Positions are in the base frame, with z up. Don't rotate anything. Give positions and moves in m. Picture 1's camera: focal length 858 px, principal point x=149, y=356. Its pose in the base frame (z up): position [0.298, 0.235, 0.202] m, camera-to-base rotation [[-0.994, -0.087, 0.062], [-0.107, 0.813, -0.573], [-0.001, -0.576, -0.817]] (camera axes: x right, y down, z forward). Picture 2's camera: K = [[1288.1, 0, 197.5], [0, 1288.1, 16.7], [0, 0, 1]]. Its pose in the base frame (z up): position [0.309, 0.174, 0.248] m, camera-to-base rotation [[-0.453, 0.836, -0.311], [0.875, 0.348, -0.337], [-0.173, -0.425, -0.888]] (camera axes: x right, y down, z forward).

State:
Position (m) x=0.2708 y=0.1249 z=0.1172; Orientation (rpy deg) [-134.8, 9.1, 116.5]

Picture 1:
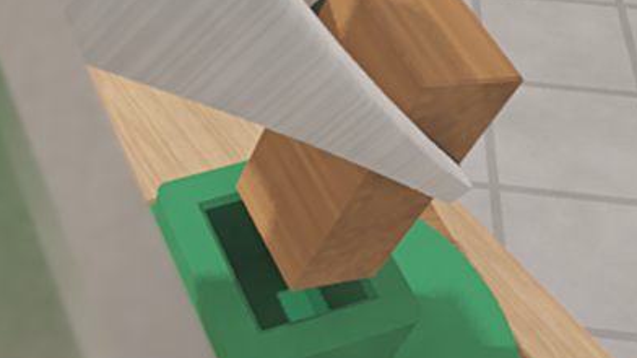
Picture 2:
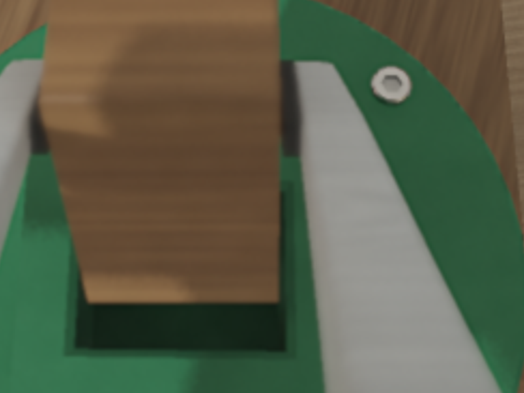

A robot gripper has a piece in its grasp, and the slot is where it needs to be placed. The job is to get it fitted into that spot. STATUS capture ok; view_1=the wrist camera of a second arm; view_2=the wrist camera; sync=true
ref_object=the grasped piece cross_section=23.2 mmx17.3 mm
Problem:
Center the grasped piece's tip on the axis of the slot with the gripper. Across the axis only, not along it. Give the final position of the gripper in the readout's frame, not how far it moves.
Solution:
x=0.2728 y=0.1254 z=0.1173
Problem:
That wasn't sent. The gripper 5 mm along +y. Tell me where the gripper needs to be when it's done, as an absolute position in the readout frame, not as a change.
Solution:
x=0.2708 y=0.1299 z=0.1172
